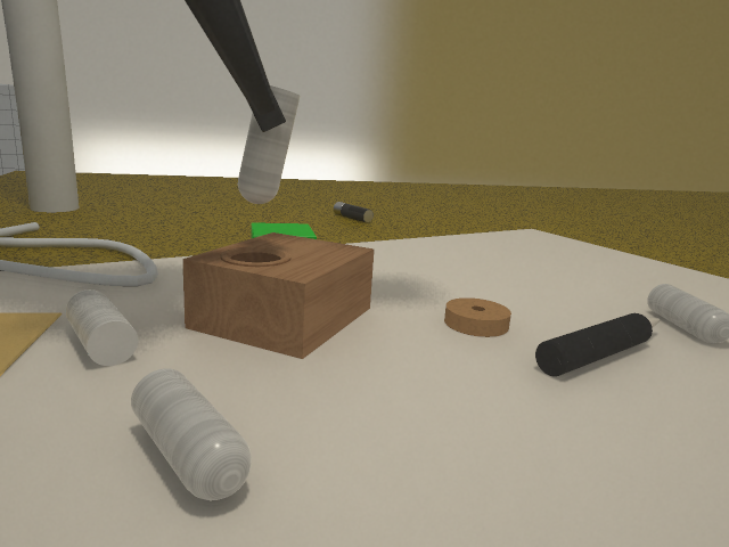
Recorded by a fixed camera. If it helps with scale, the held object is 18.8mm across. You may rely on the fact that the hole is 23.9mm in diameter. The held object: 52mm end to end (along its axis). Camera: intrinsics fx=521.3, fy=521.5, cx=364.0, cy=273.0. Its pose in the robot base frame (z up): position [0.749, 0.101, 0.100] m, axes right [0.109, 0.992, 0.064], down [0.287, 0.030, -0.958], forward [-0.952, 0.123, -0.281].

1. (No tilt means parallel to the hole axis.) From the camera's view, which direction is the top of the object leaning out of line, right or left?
Right
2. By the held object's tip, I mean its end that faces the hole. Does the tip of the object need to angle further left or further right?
Further right
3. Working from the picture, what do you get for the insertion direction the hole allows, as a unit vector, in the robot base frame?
[0.00, 0.00, -1.00]
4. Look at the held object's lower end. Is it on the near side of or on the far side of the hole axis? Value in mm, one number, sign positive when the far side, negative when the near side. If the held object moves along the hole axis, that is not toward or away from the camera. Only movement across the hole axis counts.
0.0
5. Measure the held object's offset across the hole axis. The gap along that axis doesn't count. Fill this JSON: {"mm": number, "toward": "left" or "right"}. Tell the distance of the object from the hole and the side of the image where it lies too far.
{"mm": 1.0, "toward": "left"}
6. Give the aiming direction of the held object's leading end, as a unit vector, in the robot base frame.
[0.05, -0.20, -0.98]
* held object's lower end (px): (254, 203)
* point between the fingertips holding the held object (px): (273, 125)
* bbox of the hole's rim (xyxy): [230, 248, 281, 261]
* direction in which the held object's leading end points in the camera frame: [-0.26, 0.94, 0.21]
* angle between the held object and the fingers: 39.6 deg
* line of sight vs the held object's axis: 82.6 deg
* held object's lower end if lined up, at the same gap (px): (256, 203)
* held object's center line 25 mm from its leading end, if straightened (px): (254, 147)
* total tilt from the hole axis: 12.1 deg
